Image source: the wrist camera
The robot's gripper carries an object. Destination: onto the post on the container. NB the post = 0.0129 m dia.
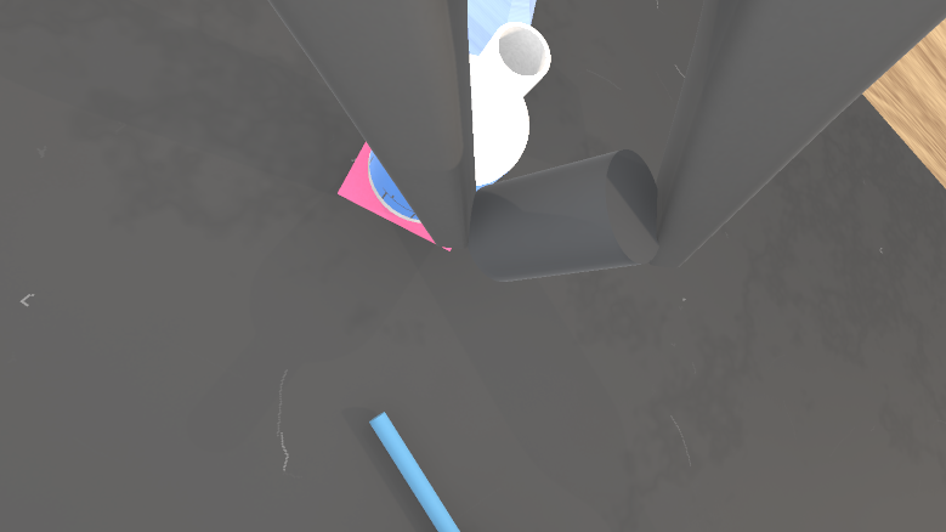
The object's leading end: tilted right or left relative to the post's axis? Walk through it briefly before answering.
Leading end at (498, 233)
20 mm back along its center line: (594, 214)
If it were straight, that would be at (547, 207)
The difference has a component of 55.0 px right
At about 5.96 px/mm, that's 55.0 / 5.96 = 9.2 mm
Its tail end leans asin(9.2 / 20) = 27° that way, so its leading end points left
So: left
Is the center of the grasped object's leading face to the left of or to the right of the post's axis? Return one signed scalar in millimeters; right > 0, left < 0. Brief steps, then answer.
Leading end at (498, 233), post at (522, 51)
Gap along the axis ≈ 8.1 mm
Pushed straight on, it lands at (483, 241)
Its miss has a component of 37.6 px left
Scale that way ≈ 4.85 px/mm
Offset = 37.6 / 4.85 = 7.8 mm
So: -7.8
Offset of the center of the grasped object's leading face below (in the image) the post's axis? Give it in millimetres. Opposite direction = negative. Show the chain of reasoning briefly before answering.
Leading end at (498, 233), post at (522, 51)
Gap along the axis ≈ 8.1 mm
Pushed straight on, it lands at (483, 241)
Its miss has a component of 196.1 px toward the bottom of the picture
Scale that way ≈ 4.88 px/mm
Offset = 196.1 / 4.88 = 40.2 mm
So: 40.2
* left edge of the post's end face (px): (492, 44)
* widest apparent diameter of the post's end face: 66 px
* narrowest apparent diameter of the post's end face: 52 px
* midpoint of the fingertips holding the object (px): (559, 235)
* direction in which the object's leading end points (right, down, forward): [-0.80, 0.12, 0.59]
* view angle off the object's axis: 49 deg
